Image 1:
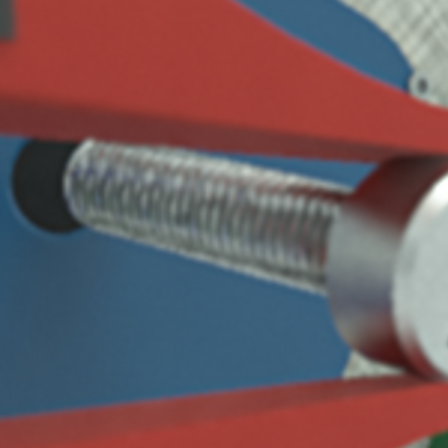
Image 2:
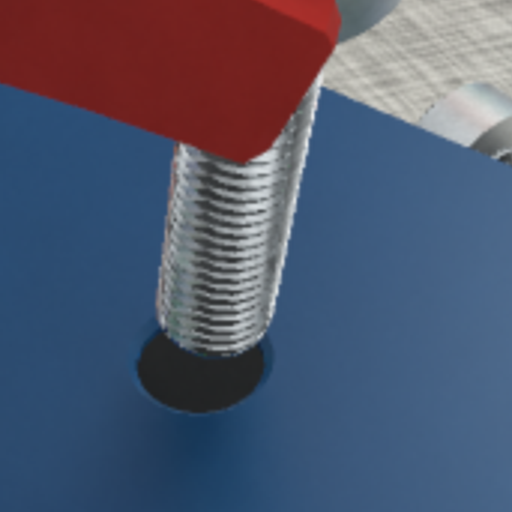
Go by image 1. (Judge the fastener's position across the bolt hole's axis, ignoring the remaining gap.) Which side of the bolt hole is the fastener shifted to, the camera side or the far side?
The far side, 2 mm.
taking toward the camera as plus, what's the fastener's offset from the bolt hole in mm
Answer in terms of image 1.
-2 mm
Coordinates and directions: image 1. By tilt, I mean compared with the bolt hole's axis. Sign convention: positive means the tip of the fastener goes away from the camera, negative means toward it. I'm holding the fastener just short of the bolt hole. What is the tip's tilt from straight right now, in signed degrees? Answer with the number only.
-7
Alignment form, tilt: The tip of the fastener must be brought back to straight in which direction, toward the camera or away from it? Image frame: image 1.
The tip must be brought back 7° away from the camera.
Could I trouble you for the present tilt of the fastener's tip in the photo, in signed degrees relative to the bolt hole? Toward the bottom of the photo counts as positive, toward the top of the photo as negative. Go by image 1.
-9°
